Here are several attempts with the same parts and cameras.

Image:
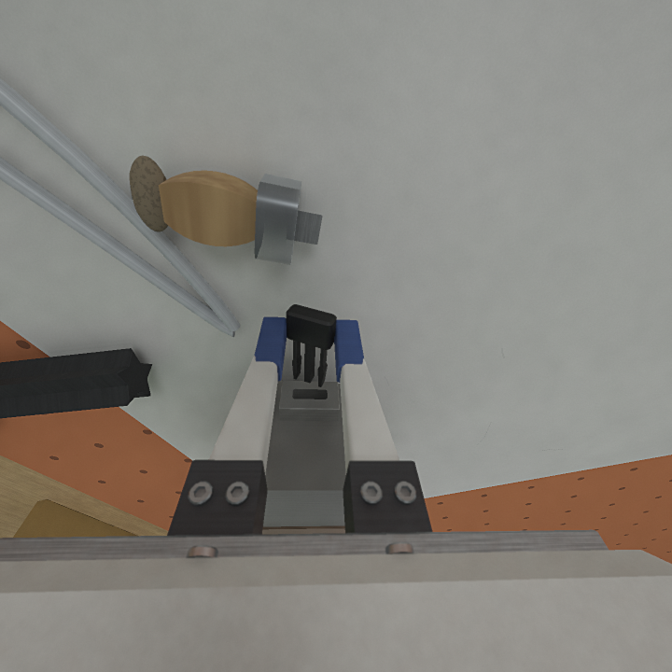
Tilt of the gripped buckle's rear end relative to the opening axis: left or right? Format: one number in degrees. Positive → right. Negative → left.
0
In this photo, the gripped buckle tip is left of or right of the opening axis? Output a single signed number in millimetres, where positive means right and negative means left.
-0.7
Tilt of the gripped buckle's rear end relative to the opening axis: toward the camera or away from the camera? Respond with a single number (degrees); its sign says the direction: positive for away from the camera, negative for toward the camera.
0
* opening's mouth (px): (310, 394)
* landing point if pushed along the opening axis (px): (308, 390)

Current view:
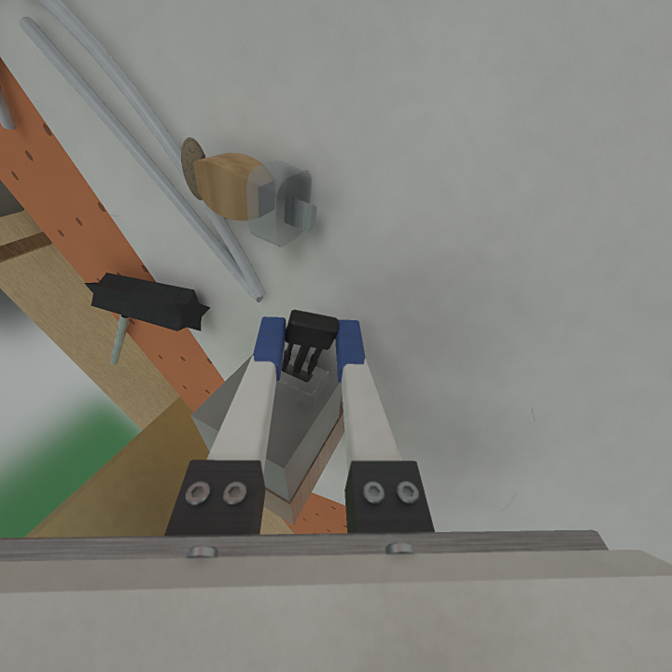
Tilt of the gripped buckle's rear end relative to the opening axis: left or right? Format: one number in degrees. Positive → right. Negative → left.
13
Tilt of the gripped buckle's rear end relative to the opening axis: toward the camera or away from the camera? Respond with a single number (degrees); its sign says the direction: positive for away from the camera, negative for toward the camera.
-11
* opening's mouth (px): (296, 372)
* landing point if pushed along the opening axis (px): (297, 379)

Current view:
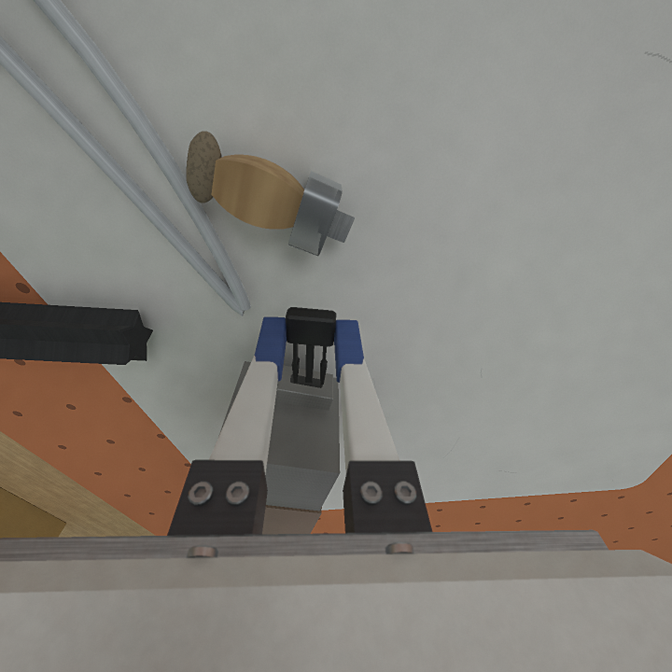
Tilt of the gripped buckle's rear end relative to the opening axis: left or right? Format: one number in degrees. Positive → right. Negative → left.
-10
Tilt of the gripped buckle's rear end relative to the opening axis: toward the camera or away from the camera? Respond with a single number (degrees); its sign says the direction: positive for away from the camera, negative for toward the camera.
-3
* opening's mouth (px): (306, 381)
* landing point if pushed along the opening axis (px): (305, 392)

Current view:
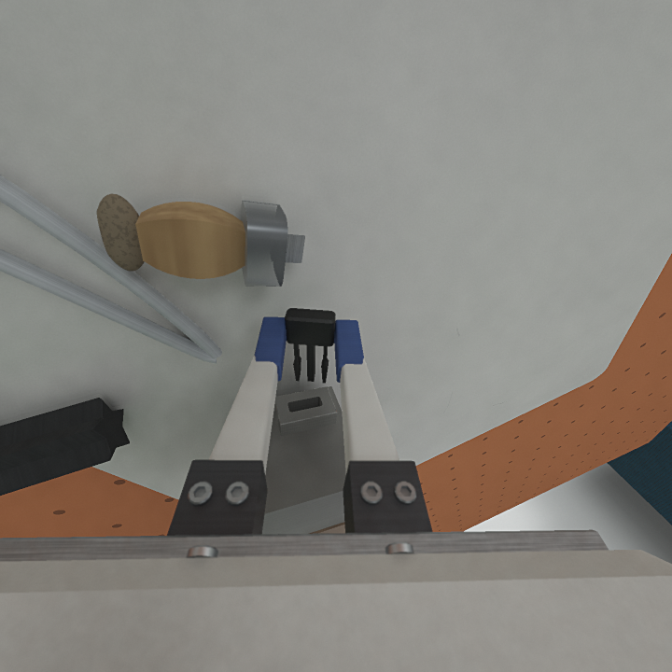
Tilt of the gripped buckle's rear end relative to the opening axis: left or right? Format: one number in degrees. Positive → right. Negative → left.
-2
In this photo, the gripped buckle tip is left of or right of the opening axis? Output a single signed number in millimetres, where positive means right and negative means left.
2.7
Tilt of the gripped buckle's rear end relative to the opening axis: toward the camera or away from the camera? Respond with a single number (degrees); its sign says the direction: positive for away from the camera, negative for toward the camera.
-2
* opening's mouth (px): (305, 404)
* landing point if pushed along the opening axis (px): (310, 398)

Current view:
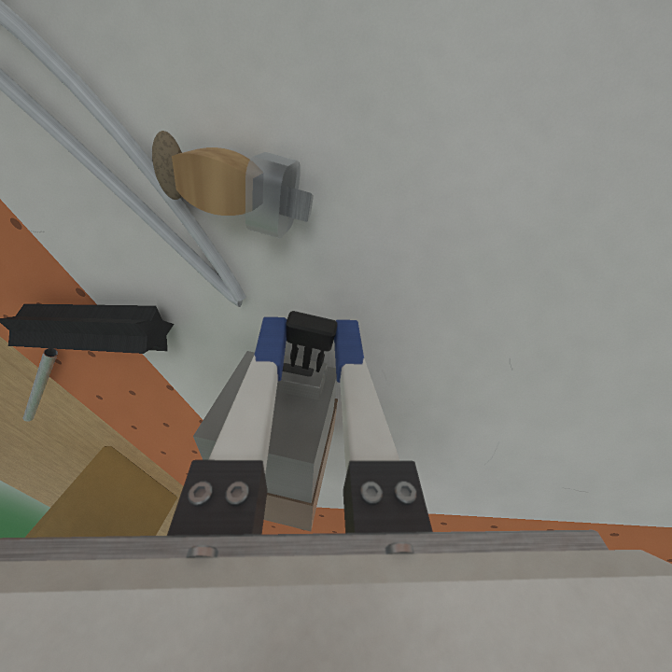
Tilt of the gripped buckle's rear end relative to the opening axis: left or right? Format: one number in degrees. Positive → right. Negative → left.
3
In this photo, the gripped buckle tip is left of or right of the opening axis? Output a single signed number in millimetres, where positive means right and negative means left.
4.7
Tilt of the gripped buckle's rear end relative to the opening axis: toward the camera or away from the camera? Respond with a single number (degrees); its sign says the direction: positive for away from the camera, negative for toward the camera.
-19
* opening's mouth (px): (296, 369)
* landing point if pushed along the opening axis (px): (306, 371)
